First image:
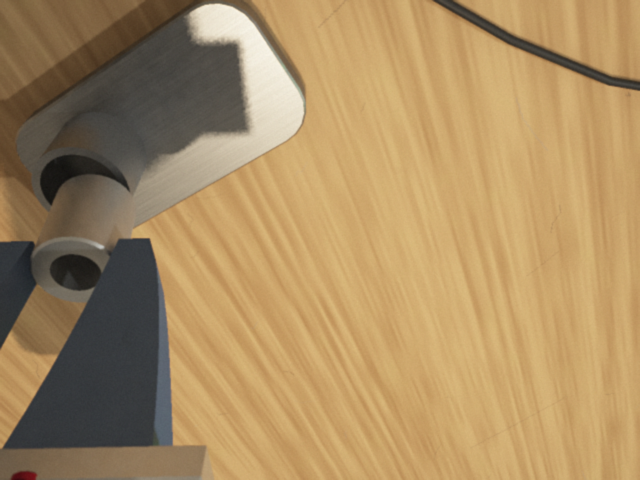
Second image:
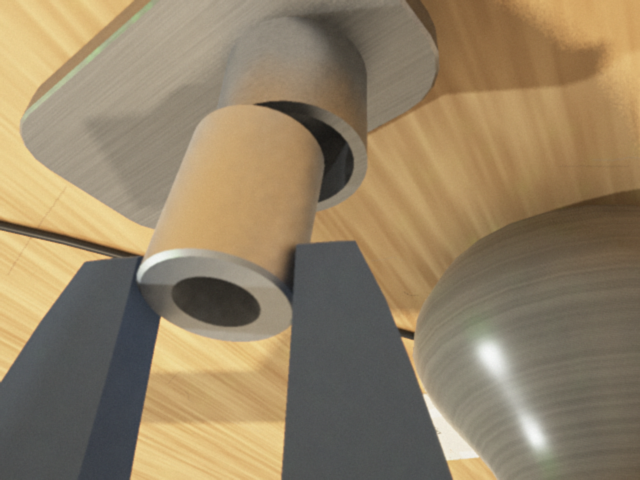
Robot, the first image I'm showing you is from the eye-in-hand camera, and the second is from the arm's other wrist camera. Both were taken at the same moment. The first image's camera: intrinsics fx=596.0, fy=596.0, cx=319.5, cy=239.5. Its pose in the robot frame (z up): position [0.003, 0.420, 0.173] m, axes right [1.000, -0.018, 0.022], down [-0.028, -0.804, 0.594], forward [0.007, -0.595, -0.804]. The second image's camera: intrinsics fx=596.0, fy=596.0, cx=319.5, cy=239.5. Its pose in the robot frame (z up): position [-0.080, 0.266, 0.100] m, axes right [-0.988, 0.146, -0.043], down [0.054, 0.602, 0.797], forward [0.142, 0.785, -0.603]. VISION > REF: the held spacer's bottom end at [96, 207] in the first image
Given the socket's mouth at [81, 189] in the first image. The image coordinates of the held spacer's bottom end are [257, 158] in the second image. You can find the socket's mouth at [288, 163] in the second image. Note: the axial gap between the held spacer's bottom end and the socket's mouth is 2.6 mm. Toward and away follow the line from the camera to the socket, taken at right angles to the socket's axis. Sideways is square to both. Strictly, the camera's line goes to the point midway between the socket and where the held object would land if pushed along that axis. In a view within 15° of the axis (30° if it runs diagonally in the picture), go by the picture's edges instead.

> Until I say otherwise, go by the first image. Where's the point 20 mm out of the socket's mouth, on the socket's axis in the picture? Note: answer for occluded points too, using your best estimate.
[57, 232]

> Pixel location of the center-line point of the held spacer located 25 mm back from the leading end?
[77, 266]

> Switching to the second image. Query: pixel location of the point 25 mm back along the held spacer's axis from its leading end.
[220, 288]

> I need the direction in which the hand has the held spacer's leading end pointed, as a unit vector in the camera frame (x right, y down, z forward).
[0.13, -0.77, 0.62]

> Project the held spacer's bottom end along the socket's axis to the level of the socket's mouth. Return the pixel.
[259, 147]

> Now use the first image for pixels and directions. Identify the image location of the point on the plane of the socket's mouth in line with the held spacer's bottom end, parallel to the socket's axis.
[99, 201]

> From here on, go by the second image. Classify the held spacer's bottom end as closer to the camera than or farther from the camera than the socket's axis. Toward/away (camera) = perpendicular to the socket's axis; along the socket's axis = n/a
closer

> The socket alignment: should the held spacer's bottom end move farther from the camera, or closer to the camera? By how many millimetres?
farther, 2.8 mm

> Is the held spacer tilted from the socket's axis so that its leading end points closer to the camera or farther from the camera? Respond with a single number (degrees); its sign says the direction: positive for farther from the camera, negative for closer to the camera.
+1

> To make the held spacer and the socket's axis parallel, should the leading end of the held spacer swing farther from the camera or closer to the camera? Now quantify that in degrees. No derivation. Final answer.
closer, 1 degree

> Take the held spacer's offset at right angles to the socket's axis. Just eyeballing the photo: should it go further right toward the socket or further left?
It should go further right.

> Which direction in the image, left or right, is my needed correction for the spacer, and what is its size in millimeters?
Right, 4.9 mm

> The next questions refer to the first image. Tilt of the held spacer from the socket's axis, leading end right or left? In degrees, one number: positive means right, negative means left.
-5

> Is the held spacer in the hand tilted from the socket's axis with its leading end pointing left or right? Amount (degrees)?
left, 5 degrees
